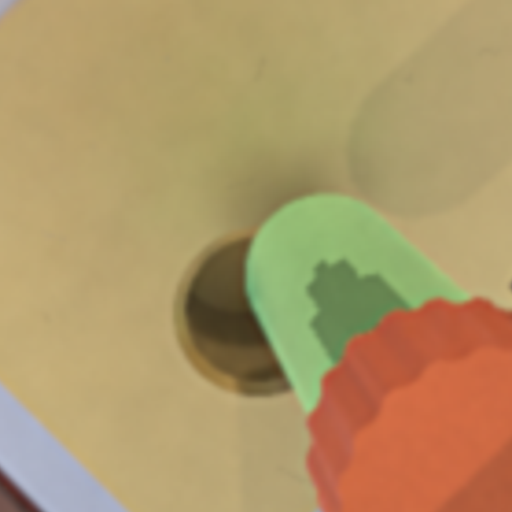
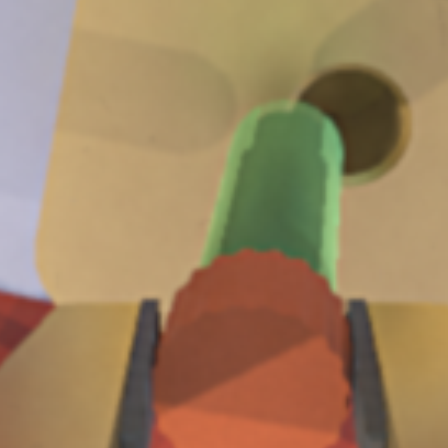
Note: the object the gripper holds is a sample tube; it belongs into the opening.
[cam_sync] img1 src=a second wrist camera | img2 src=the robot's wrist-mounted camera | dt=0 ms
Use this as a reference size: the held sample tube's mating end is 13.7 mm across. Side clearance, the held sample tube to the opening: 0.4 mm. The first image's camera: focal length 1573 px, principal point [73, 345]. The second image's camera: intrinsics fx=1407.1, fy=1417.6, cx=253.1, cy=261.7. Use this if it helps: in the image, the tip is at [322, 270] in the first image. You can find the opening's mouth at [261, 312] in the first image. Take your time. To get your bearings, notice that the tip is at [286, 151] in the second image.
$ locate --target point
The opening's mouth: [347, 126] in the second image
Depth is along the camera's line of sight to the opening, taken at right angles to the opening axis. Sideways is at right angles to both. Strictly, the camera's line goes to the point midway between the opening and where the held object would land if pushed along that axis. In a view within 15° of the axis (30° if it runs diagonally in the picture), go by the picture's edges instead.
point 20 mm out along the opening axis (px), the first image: [283, 377]
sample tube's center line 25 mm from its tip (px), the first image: [375, 340]
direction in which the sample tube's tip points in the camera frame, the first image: [0.00, -0.25, 0.97]
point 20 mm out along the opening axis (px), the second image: [353, 183]
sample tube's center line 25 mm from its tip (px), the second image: [274, 232]
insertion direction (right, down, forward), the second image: [0.03, -0.42, 0.91]
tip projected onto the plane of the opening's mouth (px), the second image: [286, 126]
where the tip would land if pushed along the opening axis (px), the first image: [309, 245]
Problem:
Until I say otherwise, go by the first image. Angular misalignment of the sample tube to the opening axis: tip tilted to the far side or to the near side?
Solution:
far side
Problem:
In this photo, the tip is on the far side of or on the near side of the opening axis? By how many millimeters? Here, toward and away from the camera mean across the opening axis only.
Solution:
4.2 mm to the near side
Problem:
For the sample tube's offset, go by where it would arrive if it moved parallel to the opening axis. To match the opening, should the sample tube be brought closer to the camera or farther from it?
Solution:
Farther
